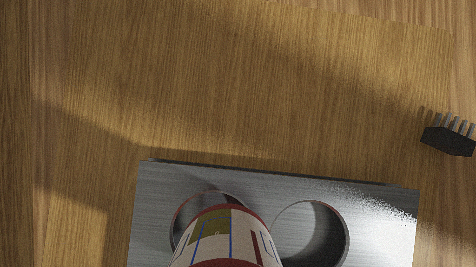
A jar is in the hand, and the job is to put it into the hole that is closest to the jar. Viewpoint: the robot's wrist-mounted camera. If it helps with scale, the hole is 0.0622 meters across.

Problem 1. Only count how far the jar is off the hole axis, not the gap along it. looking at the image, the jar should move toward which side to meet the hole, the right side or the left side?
the left side
